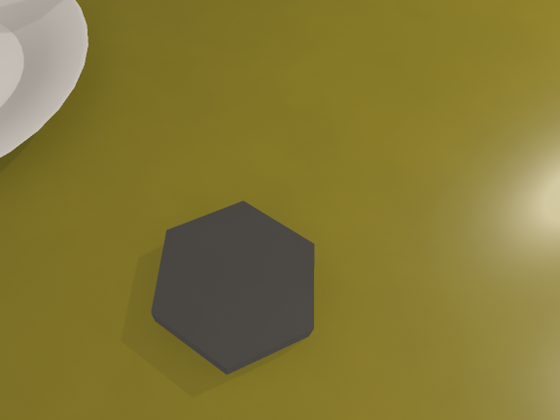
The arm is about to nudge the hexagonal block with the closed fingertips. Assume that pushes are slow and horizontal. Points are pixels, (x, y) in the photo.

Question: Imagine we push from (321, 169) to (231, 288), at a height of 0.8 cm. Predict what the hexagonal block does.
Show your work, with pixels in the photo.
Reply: In the photo, it goes mostly down.
The center of mass is at (235, 281).
The push's line passes through the center of mass.
Pushing down, through the center of mass, slides it with almost no turn.
Answer: It slides along with almost no turn.
